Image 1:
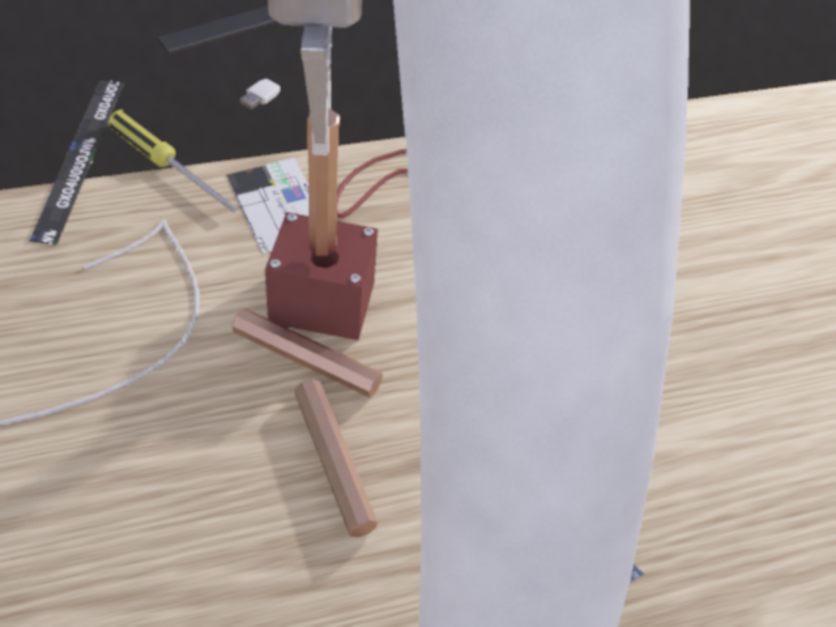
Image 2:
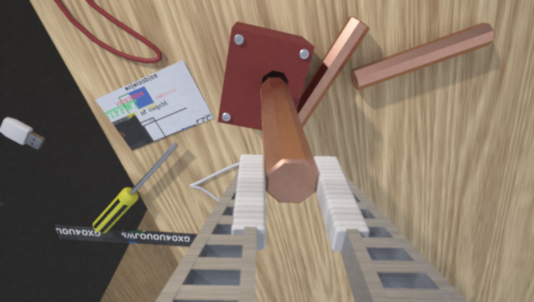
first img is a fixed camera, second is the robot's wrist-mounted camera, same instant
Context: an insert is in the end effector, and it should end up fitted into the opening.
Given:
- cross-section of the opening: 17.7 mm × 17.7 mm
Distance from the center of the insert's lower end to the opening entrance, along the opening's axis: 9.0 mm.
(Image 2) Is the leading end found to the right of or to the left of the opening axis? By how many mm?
1.3 mm left

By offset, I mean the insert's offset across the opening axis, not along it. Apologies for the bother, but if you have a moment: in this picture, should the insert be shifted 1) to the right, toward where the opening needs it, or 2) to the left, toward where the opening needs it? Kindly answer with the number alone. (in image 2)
1
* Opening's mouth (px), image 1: [324, 257]
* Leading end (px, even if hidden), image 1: [322, 246]
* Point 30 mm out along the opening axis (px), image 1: [324, 224]
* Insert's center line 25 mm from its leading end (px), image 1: [322, 218]
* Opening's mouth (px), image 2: [274, 84]
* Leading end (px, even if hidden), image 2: [273, 90]
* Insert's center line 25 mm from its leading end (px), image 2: [276, 103]
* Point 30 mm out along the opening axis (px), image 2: [277, 98]
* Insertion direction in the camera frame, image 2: [-0.02, -0.48, 0.88]
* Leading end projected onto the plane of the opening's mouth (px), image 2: [273, 86]
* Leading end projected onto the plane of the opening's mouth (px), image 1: [322, 256]
